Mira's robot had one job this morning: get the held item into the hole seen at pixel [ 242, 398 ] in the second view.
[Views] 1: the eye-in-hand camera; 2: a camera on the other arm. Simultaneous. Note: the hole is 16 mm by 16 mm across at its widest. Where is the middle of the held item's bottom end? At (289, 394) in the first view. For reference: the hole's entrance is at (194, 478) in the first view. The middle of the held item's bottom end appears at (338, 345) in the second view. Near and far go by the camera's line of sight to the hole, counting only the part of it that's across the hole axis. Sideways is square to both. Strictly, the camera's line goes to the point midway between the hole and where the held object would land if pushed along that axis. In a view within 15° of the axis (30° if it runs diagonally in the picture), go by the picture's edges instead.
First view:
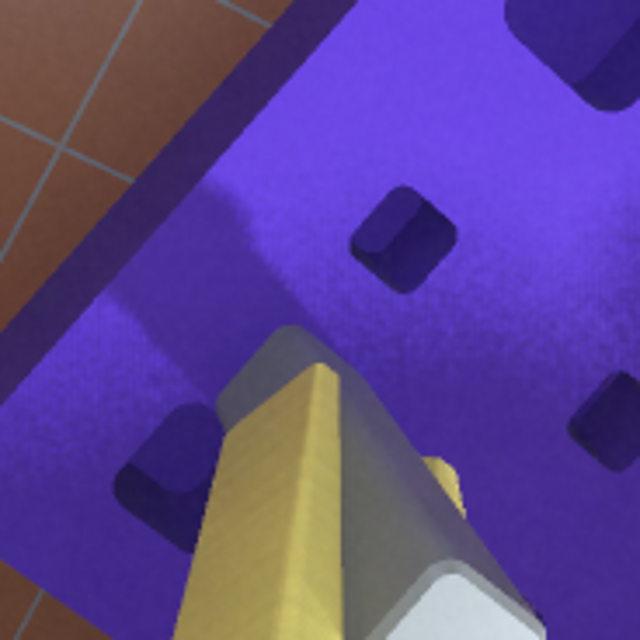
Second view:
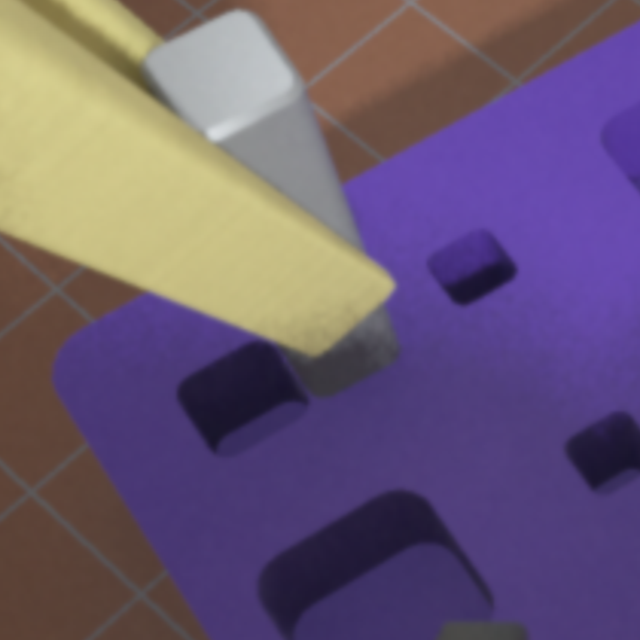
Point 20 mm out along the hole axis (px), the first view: (216, 555)
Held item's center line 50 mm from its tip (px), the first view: (416, 605)
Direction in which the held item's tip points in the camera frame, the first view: [-0.27, -0.18, 0.95]
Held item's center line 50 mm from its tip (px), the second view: (243, 125)
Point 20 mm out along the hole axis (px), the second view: (194, 320)
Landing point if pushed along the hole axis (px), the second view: (341, 351)
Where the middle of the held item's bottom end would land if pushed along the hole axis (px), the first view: (287, 389)
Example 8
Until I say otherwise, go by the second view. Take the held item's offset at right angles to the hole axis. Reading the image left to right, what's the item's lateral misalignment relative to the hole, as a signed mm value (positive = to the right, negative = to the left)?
+16 mm
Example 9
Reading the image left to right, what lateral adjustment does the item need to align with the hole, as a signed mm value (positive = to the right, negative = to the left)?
-16 mm
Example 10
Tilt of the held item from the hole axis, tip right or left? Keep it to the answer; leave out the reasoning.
Left
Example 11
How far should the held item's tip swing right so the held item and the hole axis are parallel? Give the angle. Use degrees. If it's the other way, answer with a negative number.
1.6
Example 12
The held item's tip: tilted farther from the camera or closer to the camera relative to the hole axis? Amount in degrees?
Farther, 3.3°
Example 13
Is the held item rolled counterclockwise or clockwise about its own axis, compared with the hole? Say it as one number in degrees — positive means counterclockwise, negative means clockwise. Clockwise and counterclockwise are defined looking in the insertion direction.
-0.7
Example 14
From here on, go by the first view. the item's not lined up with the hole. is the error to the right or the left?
to the right
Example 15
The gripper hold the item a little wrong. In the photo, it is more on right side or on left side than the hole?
Right side
